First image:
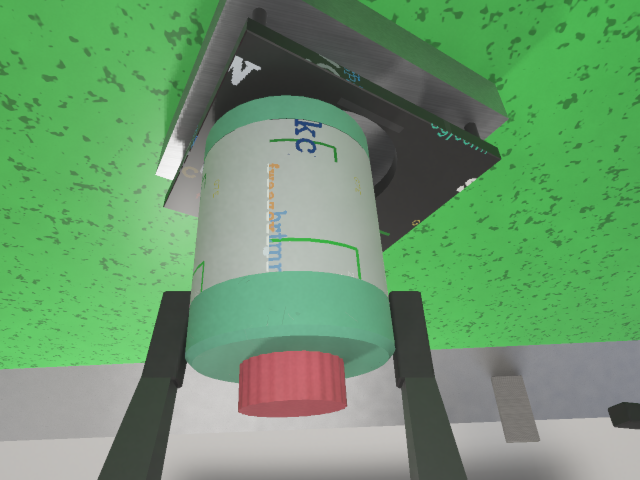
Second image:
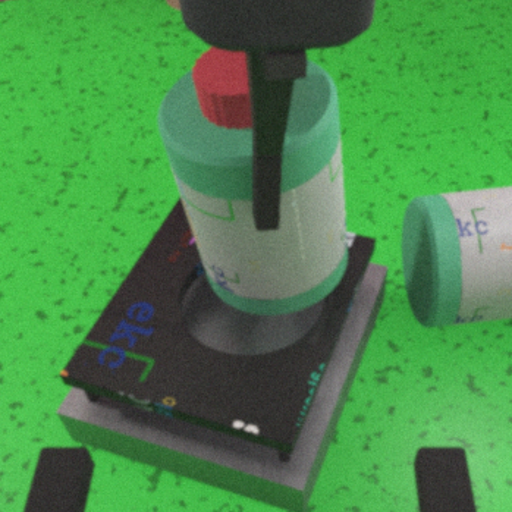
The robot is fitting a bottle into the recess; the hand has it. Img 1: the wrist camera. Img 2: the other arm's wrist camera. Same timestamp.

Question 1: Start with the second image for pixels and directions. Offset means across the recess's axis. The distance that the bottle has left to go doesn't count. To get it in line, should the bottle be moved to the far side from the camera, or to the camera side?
To the camera side, 14.1 mm.
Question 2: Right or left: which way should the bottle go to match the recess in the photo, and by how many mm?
Left, 12.1 mm
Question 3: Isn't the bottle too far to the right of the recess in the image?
Yes
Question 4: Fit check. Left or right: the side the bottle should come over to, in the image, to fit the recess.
Left
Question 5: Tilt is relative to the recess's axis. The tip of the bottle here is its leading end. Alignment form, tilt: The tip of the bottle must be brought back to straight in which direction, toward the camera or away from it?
The tip must be brought back 2° toward the camera.
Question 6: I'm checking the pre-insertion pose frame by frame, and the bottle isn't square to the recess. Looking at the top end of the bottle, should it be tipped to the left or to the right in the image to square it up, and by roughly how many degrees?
To the right, about 5°
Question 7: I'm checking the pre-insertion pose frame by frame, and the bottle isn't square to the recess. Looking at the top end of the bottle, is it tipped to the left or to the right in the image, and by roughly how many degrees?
To the left, about 5°
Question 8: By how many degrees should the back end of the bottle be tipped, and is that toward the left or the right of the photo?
5°, toward the right.
